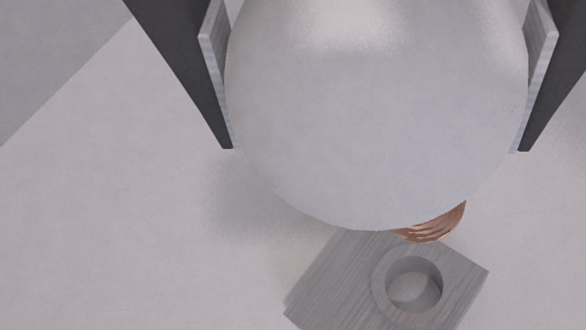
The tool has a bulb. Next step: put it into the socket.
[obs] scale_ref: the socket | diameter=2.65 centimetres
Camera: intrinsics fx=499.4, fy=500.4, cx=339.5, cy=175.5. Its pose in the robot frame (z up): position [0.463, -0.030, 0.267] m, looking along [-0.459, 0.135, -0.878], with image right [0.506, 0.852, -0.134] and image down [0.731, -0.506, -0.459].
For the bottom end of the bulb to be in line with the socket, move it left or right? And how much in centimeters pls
Left, 0.31 cm

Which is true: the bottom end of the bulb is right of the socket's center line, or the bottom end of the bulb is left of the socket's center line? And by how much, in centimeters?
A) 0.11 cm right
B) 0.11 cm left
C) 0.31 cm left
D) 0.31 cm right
D
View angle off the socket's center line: 15.3°

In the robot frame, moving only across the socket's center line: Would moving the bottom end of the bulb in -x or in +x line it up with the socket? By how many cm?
-x, 0.14 cm

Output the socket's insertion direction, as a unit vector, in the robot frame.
[0.00, 0.00, -1.00]

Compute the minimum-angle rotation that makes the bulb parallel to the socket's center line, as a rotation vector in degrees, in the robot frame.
[-8, 6, 0]
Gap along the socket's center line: 8.66 cm

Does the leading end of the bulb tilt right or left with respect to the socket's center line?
Right

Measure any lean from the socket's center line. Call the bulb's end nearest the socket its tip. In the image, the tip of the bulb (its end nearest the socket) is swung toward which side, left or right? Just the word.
right
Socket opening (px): [413, 283]
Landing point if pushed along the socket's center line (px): [420, 283]
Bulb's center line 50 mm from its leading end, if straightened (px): [426, 107]
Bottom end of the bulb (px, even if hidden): [423, 204]
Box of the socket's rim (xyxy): [384, 255, 443, 313]
